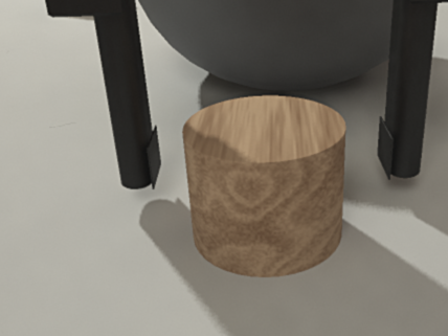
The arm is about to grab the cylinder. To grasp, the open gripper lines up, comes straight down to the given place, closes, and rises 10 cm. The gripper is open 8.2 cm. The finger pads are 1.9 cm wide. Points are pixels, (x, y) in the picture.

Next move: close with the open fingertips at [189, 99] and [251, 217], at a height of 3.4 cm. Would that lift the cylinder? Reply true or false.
true
